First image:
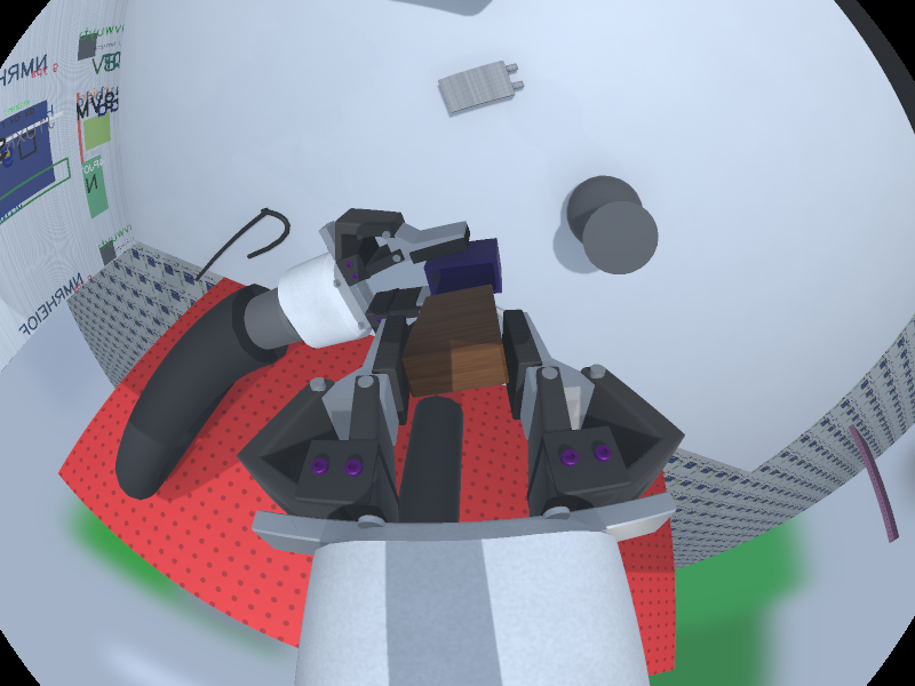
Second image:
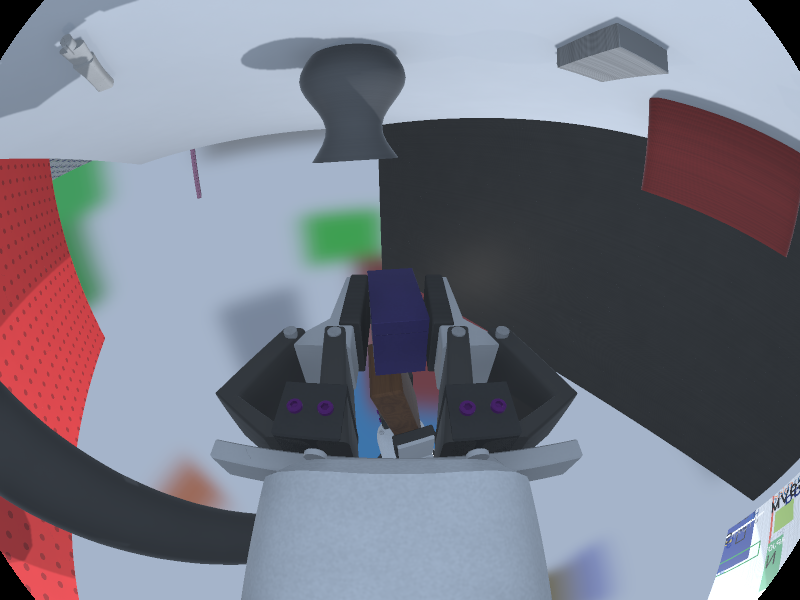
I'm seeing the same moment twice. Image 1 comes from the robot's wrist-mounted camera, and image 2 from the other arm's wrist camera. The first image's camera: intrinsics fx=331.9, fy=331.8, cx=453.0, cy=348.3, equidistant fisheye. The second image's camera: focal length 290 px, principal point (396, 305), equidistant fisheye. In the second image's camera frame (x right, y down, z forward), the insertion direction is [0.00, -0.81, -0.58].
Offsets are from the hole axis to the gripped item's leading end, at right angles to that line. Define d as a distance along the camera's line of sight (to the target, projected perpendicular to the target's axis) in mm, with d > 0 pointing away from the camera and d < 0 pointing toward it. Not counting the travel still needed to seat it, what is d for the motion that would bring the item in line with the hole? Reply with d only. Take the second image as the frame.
1.2
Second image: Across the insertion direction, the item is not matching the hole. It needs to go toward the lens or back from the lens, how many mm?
Back from the lens, 1.2 mm.
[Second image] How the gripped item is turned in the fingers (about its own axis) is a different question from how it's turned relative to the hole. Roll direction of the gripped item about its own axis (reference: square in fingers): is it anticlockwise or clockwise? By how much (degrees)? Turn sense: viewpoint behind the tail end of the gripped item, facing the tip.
Anticlockwise, 10.0°
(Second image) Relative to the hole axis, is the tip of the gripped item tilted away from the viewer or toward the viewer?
Toward
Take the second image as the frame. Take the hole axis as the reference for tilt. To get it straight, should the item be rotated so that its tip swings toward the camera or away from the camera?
Away from the camera
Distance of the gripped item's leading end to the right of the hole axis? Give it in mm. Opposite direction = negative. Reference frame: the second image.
-5.9
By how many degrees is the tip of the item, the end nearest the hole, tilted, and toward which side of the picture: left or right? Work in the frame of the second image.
12.6° to the left
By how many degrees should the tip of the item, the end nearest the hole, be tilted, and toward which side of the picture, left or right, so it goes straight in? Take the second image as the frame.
12.6° to the right
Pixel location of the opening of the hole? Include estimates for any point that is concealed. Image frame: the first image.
(463, 279)
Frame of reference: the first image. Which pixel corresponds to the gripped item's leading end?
(461, 304)
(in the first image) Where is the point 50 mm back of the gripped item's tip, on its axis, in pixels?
(457, 348)
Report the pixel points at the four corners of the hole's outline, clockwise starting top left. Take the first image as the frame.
(428, 270), (493, 262), (497, 289), (435, 296)
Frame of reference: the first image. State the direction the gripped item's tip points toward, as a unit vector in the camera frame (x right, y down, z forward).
[0.05, -0.45, 0.89]
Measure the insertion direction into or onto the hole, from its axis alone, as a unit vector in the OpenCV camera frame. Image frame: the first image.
[0.11, -0.66, 0.75]
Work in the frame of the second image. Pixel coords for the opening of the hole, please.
(395, 342)
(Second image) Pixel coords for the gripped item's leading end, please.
(383, 365)
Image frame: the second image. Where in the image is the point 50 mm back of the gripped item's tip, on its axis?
(402, 407)
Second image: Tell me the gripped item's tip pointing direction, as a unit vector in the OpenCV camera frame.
[-0.21, -0.71, -0.67]
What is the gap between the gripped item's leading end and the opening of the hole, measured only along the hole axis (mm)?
15.2 mm
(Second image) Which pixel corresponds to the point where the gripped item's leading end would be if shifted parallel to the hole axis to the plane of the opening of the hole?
(382, 344)
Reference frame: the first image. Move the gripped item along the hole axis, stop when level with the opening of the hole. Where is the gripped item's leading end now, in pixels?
(464, 289)
